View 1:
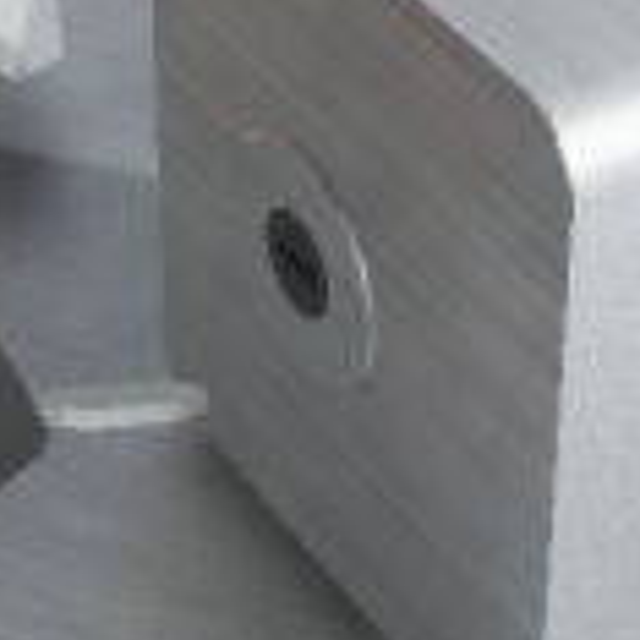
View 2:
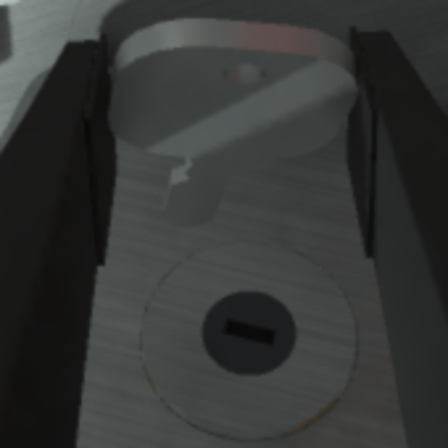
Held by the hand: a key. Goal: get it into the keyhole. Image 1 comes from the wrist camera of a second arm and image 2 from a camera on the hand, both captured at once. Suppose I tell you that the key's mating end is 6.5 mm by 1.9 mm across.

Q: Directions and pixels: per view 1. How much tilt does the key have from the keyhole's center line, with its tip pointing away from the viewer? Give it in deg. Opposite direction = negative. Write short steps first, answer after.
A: If it were straight, the key would be seen about 69° from end-on
It's seen about 72° from end-on
Its back end leans 72 - 69 = 3° away from the viewer, so its tip points toward the viewer
Answer: -3
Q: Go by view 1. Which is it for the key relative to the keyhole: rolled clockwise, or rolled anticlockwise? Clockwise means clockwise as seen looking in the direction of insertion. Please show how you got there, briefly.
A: Across its tip, its midline runs from (203, 407) to (204, 389)
Matched to the keyhole, that would run from (202, 405) to (205, 390)
So it's rolled about 17° anticlockwise
Answer: Anticlockwise
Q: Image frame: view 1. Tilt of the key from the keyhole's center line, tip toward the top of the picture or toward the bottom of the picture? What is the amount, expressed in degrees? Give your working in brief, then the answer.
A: Tip at (203, 398)
10 mm back along its center line: (105, 406)
If it were straight, that would be at (113, 433)
The difference has a component of 27.4 px toward the top of the picture
At about 10.23 px/mm, that's 27.4 / 10.23 = 2.7 mm
Its back end leans asin(2.7 / 10) = 16° that way, so its tip points toward the bottom of the picture
Answer: Down, 16°
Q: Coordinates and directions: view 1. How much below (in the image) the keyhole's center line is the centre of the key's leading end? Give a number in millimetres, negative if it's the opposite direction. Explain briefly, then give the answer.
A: Tip at (203, 398), keyhole at (297, 263)
Gap along the axis ≈ 16.5 mm
Pushed straight in, it lands at (346, 342)
Its miss has a component of 91.6 px toward the bottom of the picture
Scale that way ≈ 9.73 px/mm
Offset = 91.6 / 9.73 = 9.4 mm
Answer: +9.4
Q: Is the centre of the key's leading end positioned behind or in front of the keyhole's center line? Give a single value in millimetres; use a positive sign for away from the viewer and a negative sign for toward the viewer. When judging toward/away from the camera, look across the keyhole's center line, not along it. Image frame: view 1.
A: -4.5
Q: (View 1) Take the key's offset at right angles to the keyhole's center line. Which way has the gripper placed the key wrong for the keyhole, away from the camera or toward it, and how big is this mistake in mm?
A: Toward the camera, 4.5 mm.
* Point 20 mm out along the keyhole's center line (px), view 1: (124, 327)
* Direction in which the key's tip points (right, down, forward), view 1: [0.90, -0.05, 0.44]
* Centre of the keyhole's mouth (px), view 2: (249, 332)
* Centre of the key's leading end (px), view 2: (183, 220)
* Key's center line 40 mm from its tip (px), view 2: (241, 65)
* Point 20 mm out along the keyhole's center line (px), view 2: (251, 248)
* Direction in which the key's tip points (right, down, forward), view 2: [-0.16, 0.50, 0.85]
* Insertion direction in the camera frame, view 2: [0.01, 0.68, 0.73]
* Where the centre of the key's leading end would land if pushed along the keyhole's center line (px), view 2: (186, 290)
